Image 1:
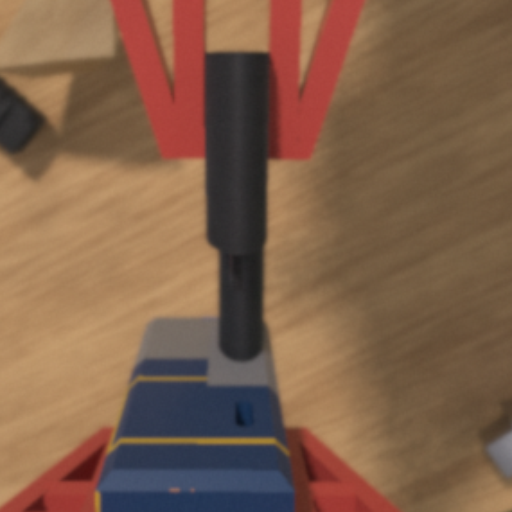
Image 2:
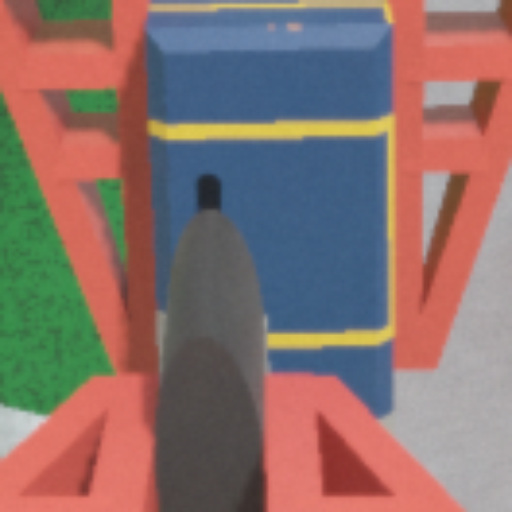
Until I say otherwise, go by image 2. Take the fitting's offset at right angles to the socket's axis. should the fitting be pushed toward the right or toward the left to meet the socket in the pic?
toward the left
